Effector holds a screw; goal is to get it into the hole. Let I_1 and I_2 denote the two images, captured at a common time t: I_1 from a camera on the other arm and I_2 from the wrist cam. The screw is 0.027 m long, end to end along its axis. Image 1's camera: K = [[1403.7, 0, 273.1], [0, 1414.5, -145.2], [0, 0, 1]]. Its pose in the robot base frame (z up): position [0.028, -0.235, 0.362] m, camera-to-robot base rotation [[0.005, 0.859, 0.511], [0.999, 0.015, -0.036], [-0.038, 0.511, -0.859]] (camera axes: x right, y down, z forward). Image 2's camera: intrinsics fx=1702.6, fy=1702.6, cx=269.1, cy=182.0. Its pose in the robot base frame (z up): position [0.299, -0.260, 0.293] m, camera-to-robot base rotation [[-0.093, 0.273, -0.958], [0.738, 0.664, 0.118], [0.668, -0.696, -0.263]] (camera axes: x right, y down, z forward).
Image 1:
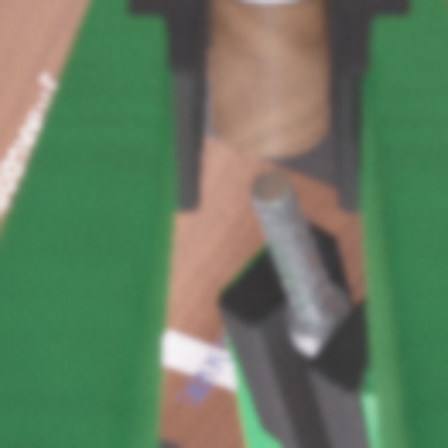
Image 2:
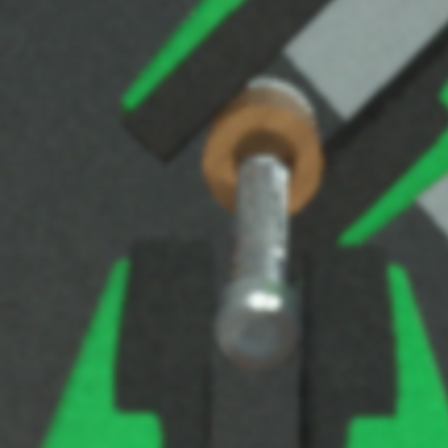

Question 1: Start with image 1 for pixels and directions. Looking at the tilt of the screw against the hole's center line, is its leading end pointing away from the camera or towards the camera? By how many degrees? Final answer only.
15.2 degrees towards

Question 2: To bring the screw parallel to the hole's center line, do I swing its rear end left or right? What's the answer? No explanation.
left

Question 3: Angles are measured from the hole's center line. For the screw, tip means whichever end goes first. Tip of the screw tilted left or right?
Left
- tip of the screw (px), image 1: [269, 186]
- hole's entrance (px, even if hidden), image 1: [269, 123]
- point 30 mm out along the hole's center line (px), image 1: [269, 346]
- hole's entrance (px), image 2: [262, 163]
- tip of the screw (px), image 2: [261, 177]
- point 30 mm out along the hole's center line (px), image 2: [261, 220]
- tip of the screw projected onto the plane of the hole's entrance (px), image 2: [262, 164]
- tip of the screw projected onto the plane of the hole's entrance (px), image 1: [269, 123]

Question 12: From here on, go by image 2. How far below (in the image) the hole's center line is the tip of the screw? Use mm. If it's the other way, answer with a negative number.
0
